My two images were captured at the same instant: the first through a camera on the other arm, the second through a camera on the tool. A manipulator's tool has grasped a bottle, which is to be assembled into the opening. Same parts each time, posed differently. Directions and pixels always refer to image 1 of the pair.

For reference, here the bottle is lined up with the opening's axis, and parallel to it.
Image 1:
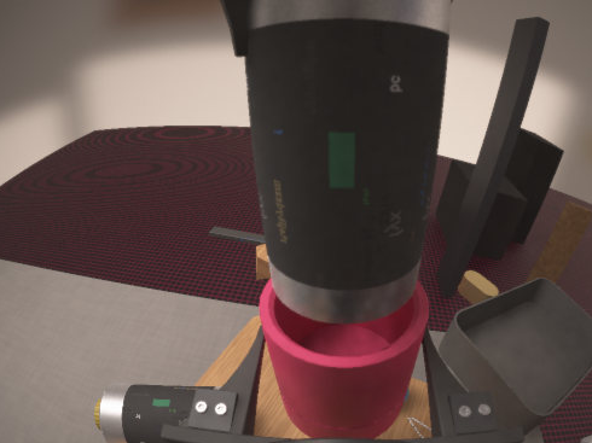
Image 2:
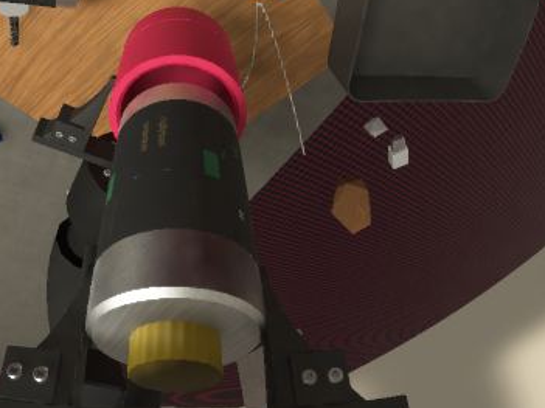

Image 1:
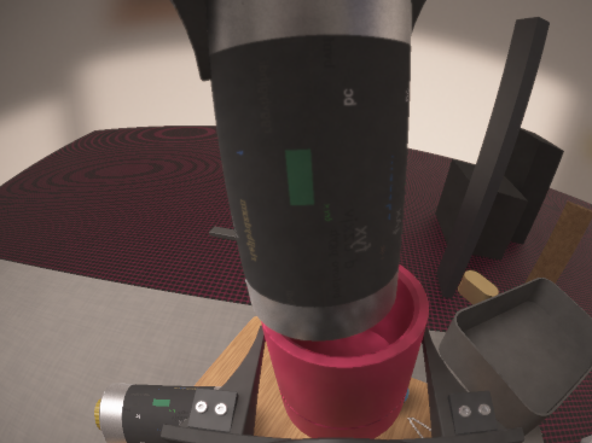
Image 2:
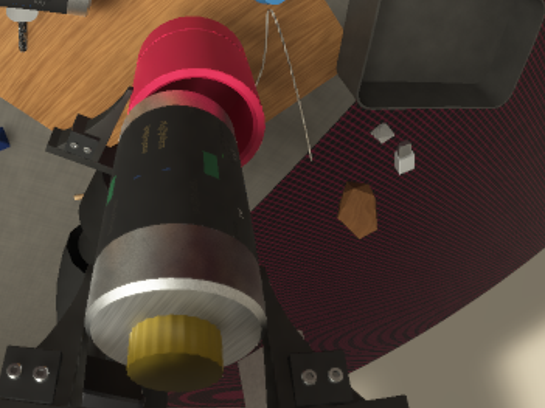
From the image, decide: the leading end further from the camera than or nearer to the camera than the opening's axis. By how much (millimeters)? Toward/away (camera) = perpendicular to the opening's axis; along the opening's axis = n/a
4.2 mm nearer
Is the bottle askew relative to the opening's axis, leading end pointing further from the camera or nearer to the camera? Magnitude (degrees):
3° nearer
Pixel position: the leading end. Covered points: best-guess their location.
(323, 291)
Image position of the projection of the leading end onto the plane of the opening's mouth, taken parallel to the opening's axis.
(324, 304)
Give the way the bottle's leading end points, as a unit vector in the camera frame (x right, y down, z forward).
[0.02, 0.79, 0.61]

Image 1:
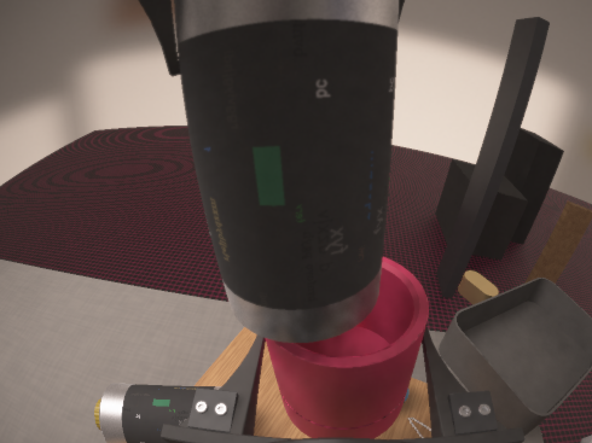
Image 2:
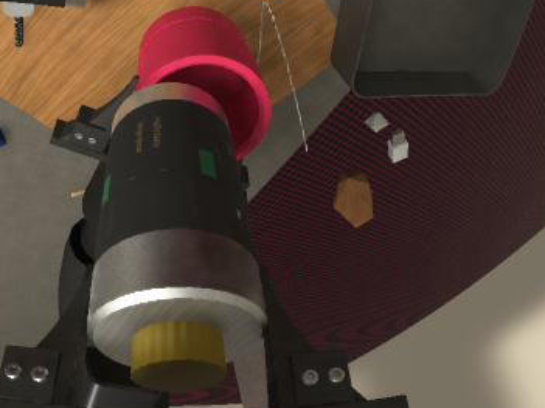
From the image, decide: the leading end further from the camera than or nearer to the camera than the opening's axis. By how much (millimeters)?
6.4 mm nearer
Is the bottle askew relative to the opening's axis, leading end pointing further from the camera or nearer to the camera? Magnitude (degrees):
0°
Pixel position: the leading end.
(303, 288)
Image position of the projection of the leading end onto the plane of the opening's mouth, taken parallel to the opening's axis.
(305, 309)
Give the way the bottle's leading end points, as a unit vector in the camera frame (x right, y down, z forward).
[0.00, 0.76, 0.65]

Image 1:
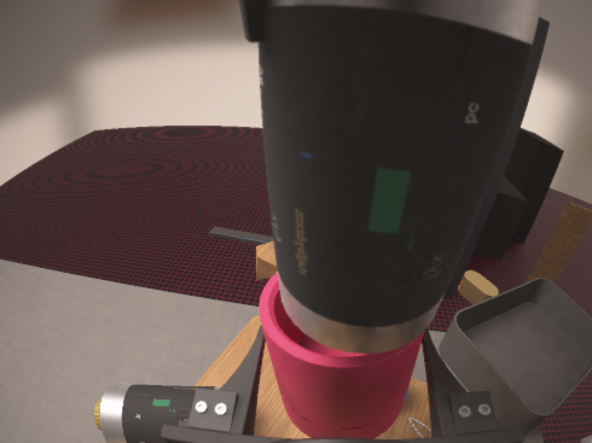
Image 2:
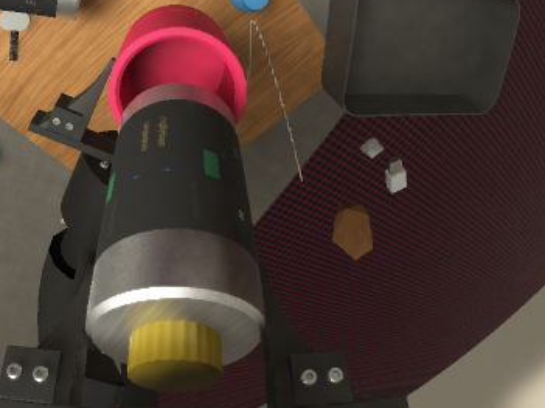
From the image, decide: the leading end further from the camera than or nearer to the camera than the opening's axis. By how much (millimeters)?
11.4 mm nearer
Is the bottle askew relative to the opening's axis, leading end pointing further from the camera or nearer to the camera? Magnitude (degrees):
9° further
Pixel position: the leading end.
(359, 287)
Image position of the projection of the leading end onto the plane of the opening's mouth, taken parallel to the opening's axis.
(358, 317)
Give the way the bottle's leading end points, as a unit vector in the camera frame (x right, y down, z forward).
[-0.06, 0.65, 0.76]
